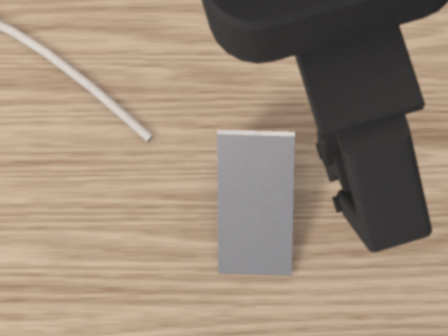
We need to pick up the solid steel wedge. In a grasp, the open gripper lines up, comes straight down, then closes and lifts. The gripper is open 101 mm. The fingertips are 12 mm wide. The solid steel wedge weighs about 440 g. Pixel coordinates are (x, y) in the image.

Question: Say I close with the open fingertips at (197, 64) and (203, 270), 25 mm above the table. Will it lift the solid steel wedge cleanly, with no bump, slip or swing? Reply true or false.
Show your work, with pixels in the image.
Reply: Way in: clear.
Between the pads: nothing. They close 2 mm to the side of it.
Answer: false
